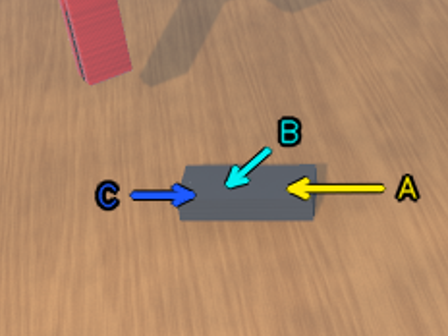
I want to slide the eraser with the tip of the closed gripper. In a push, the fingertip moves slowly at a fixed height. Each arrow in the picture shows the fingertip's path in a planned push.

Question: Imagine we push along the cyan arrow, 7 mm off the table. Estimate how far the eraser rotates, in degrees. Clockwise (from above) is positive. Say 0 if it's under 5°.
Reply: -30
